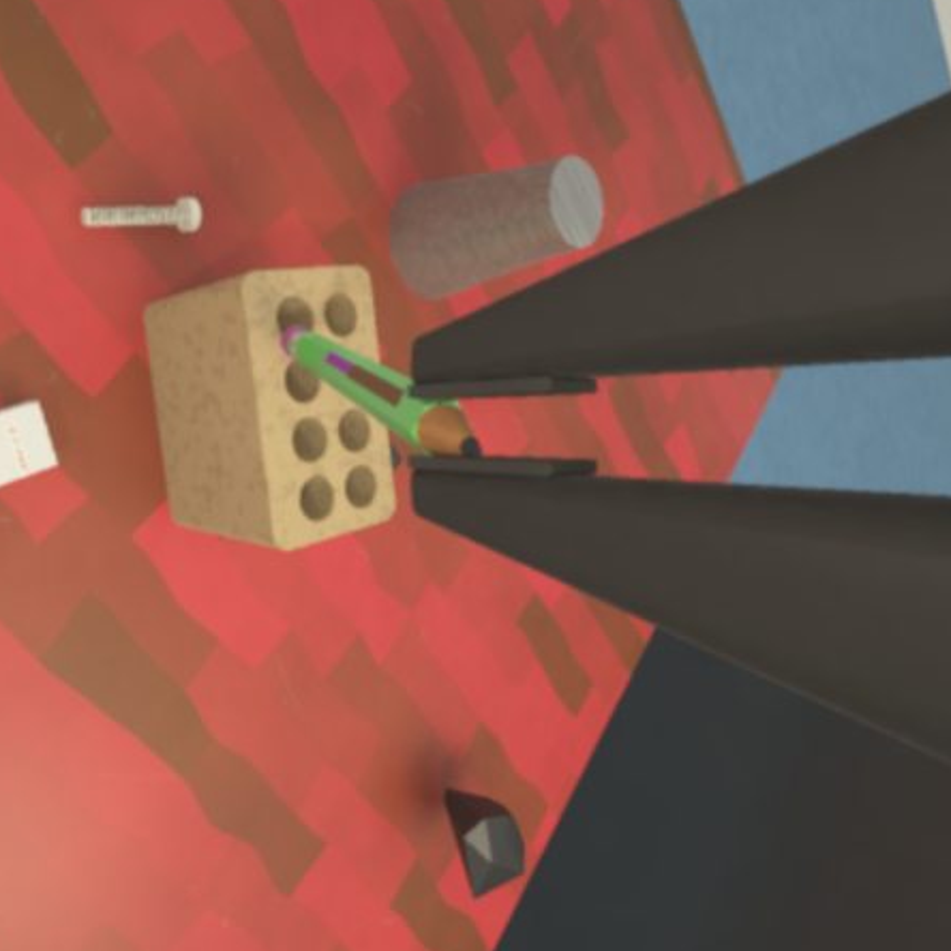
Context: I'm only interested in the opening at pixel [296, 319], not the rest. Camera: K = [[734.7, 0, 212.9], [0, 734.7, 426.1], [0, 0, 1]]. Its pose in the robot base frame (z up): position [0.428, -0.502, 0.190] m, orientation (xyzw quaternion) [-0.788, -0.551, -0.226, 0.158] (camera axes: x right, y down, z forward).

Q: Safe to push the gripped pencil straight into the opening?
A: No. Tilt the gripped pencil's tail end 8° up in the image and 29° away from the camera, pivoting on its leading end. Shift the gripped pencil 6.1 mm up in the image and 4.2 mm away from the camera. Then push it straight in.
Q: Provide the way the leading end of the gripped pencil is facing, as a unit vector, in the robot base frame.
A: [-0.07, 0.49, -0.87]
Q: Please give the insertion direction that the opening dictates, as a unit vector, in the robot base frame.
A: [0.00, 0.00, -1.00]
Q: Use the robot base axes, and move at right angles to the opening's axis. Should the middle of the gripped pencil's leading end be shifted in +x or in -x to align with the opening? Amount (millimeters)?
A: -x, 5.4 mm
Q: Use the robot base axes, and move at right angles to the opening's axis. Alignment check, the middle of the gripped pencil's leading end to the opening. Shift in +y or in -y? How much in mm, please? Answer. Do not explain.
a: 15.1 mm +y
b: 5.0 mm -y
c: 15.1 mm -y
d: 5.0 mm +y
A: d
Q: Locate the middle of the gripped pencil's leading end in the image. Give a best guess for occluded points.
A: (295, 341)
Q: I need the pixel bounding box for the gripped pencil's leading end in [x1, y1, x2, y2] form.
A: [283, 329, 307, 353]
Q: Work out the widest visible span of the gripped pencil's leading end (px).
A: 25 px
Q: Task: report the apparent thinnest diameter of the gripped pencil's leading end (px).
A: 23 px
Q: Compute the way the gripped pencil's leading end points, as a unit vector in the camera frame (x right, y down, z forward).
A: [-0.09, -0.23, 0.97]
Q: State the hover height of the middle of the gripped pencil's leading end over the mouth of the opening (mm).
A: 3.1 mm
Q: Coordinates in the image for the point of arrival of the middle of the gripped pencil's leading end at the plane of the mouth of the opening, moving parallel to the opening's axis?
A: (288, 342)
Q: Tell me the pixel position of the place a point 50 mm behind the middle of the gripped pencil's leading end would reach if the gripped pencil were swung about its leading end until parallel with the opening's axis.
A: (435, 319)
